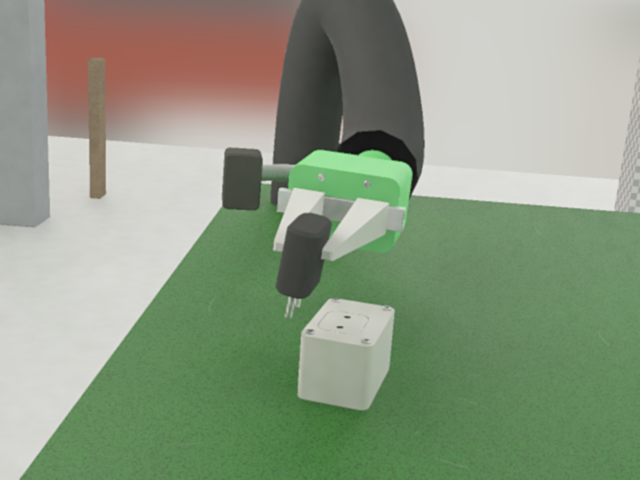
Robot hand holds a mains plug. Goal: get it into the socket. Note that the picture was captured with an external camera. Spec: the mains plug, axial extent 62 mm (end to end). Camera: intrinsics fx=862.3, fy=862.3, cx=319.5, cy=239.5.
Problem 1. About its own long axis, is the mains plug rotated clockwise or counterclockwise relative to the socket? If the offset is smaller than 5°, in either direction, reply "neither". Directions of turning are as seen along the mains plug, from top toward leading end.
neither

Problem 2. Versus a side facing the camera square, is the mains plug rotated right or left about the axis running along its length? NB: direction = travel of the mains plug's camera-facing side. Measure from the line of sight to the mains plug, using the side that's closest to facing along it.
Left

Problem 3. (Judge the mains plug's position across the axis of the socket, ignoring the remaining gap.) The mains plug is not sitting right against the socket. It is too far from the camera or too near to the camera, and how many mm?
Too near to the camera, by 9 mm.

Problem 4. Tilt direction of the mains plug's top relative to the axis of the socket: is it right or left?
Right

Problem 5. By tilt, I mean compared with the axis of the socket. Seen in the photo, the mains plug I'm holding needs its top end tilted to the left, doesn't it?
Yes

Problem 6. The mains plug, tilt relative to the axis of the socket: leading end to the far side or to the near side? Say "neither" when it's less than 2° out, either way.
Far side
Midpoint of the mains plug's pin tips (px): (292, 311)
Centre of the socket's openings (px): (343, 322)
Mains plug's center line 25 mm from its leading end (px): (299, 276)
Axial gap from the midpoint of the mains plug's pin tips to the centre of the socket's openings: 8 mm
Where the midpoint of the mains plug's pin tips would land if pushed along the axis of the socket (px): (291, 323)
